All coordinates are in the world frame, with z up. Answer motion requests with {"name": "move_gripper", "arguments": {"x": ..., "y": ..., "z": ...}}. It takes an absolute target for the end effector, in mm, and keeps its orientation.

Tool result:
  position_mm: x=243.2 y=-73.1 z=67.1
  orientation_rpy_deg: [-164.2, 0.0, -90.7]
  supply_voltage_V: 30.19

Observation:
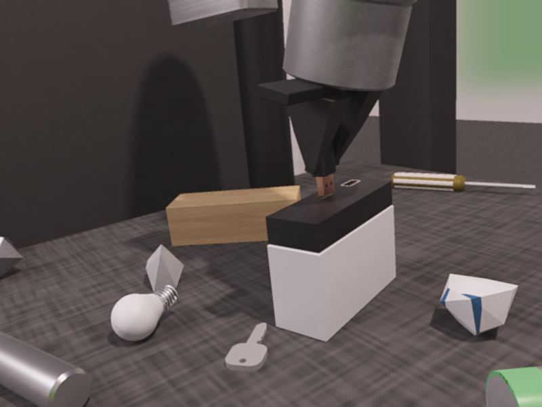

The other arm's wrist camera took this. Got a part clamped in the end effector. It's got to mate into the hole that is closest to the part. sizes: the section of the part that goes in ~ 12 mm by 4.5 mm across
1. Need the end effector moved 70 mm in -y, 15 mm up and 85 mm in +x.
{"name": "move_gripper", "arguments": {"x": 328.2, "y": -143.1, "z": 82.1}}
